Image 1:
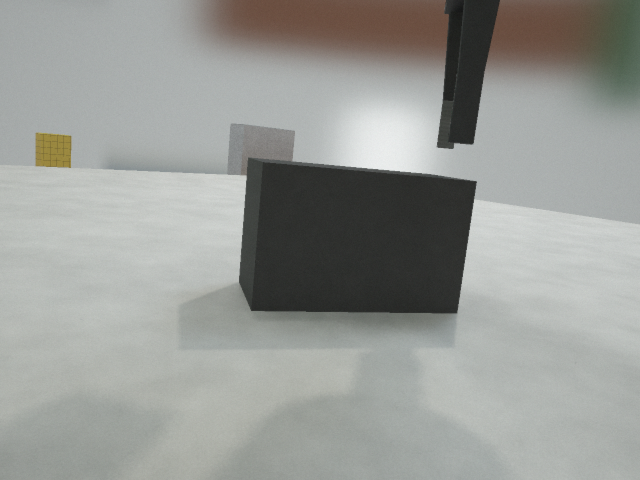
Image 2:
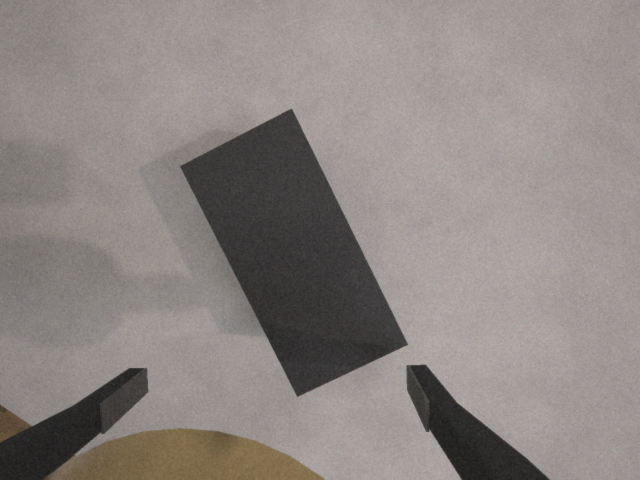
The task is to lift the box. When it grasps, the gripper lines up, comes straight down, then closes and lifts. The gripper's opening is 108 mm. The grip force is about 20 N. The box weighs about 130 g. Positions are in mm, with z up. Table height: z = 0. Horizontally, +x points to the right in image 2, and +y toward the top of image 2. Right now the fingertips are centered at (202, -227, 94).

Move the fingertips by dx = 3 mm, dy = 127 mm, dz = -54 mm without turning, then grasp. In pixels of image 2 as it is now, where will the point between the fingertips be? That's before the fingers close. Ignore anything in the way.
(294, 108)

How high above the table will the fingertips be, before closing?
40 mm

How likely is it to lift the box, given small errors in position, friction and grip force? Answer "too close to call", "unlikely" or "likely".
unlikely
